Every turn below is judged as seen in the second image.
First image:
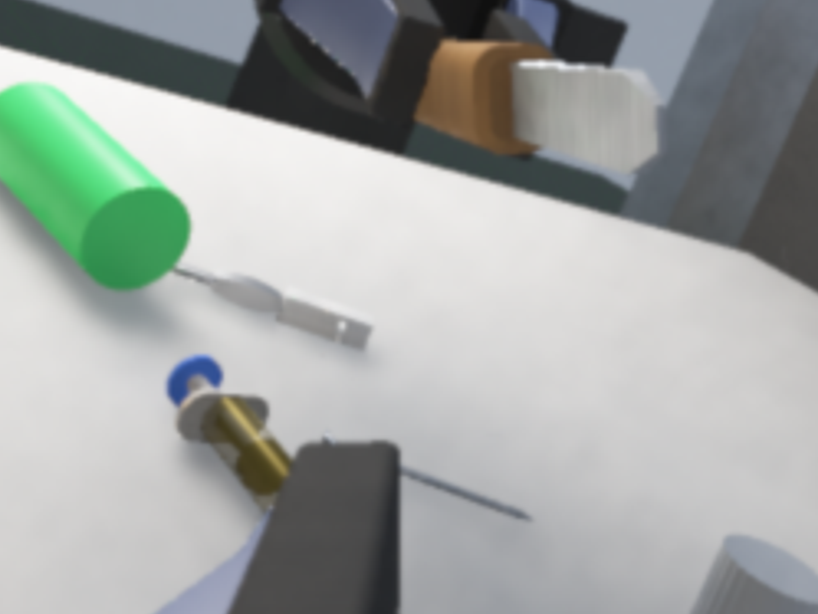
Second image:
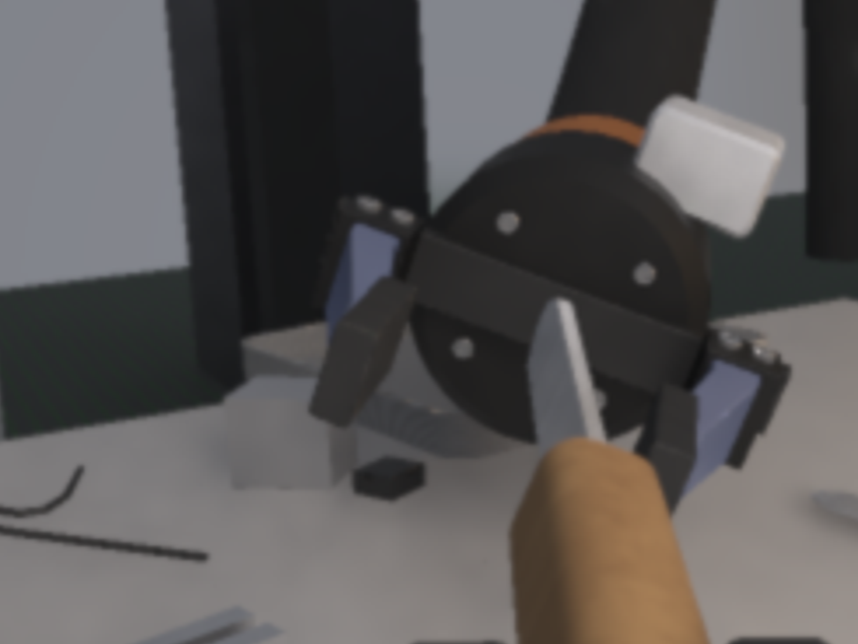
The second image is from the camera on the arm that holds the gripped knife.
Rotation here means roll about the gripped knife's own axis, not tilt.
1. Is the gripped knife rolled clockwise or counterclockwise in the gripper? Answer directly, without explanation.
Clockwise

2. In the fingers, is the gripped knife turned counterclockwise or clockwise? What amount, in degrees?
Clockwise, 19°
